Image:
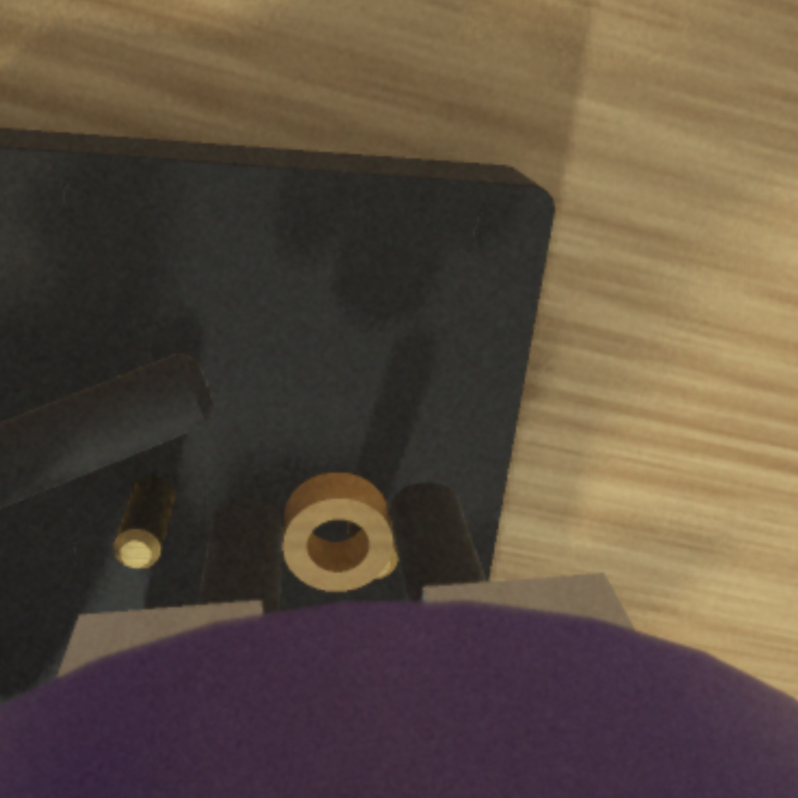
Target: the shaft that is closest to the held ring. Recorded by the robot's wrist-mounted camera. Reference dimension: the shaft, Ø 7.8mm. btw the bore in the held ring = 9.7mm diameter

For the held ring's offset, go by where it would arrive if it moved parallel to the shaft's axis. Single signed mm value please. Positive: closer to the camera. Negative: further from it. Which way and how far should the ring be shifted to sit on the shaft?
-10.3
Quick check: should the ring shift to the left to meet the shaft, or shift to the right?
It should shift to the right.
